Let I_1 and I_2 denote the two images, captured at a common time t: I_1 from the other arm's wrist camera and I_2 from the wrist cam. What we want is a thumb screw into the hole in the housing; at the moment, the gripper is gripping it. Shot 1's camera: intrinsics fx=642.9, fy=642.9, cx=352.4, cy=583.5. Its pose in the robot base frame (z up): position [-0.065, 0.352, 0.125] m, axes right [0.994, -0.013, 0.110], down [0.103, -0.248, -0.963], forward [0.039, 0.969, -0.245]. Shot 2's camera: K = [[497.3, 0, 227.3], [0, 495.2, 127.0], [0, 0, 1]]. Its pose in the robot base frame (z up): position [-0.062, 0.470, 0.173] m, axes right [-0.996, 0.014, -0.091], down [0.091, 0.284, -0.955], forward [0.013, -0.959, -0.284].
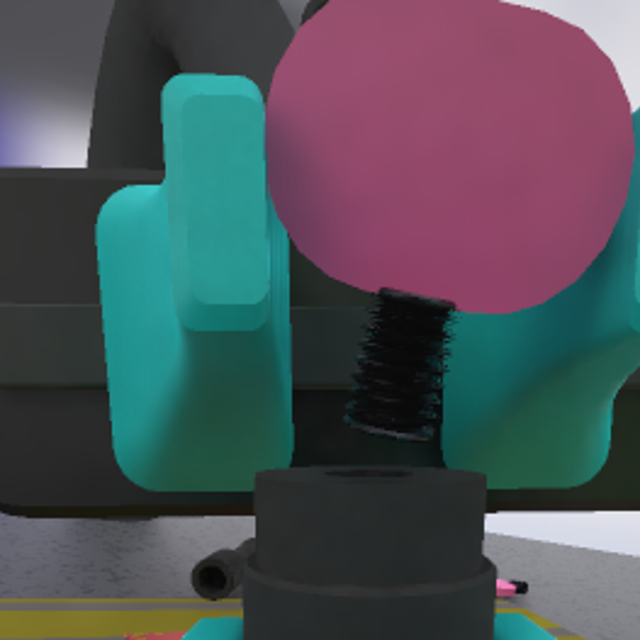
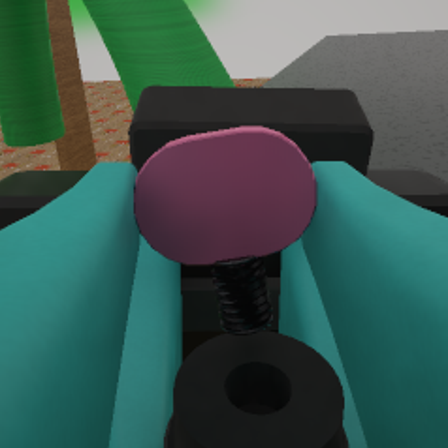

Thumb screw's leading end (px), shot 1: (387, 430)
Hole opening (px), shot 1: (369, 473)
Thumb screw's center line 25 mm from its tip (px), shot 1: (463, 72)
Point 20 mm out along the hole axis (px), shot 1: (372, 250)
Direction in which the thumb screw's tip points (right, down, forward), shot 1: [-0.19, 0.89, 0.42]
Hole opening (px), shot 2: (258, 386)
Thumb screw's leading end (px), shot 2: (247, 322)
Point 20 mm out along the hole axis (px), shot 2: (263, 255)
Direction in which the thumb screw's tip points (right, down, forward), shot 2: [0.17, 0.98, 0.10]
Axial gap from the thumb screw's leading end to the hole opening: 4 mm
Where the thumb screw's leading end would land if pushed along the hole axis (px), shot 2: (246, 346)
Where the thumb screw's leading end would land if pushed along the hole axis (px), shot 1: (386, 480)
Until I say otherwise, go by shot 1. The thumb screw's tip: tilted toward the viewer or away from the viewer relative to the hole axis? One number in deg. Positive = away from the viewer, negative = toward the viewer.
10
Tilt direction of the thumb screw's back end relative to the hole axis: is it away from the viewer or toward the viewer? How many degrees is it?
Toward, 10 degrees
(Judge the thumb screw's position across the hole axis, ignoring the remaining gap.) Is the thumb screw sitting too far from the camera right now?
No
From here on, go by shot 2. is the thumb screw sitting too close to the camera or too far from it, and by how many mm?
too far from the camera, 8 mm
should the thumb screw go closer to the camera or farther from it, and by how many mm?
closer to the camera, 8 mm
